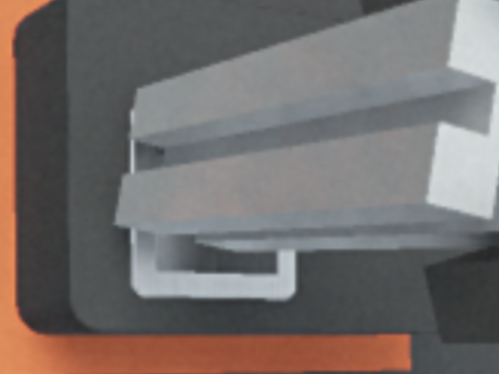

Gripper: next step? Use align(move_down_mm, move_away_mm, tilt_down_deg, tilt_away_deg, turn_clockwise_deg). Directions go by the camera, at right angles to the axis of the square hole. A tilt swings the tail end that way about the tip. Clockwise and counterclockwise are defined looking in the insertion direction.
align(5.7, 4.9, -3, 5, -9)
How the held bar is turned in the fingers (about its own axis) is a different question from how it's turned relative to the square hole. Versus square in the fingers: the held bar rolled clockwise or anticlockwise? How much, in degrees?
clockwise, 25.0 deg
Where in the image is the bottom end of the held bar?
(189, 172)
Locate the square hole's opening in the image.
(218, 204)
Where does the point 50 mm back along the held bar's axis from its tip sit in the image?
(362, 146)
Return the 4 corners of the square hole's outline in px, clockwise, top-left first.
(154, 129), (276, 142), (278, 275), (155, 271)
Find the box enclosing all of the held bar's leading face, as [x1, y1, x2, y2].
[114, 89, 259, 251]
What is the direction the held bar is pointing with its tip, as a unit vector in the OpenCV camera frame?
[-0.53, -0.06, 0.85]
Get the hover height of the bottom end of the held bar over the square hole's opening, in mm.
2.7 mm
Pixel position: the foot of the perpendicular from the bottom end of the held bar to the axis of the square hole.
(226, 202)
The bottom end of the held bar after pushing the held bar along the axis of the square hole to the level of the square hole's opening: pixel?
(180, 174)
